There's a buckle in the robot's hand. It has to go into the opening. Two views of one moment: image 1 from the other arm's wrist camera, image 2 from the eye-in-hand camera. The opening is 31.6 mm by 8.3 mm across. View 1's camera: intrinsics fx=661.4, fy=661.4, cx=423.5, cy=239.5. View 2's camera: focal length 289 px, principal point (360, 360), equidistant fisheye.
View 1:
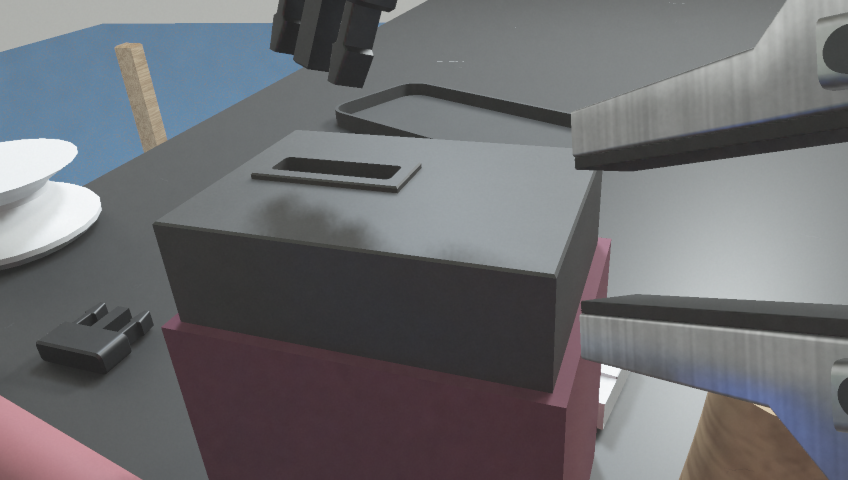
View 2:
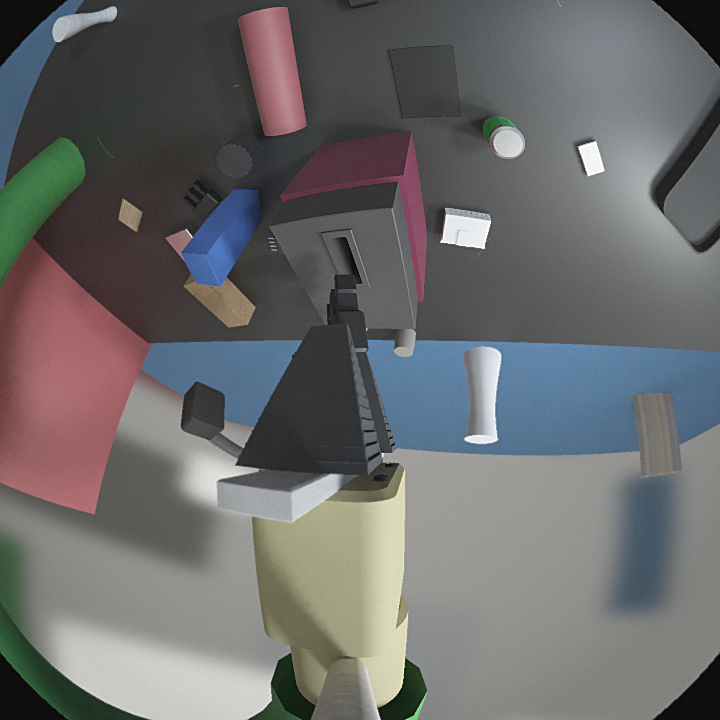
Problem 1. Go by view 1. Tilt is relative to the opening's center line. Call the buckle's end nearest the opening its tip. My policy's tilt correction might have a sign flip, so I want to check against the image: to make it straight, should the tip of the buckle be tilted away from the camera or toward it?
The tip should be tilted away from the camera.
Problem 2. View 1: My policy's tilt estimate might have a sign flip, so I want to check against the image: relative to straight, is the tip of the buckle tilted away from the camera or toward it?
The tip is tilted toward the camera.
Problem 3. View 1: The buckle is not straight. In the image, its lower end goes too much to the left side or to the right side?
left
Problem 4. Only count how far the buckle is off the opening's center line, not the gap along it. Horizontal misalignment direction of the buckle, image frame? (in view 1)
left
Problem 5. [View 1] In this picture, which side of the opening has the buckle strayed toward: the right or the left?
It has strayed toward the left.
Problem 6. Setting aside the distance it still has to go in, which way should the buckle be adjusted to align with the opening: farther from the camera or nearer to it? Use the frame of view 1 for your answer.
Nearer
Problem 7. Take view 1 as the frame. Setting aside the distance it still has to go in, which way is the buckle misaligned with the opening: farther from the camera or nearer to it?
Farther
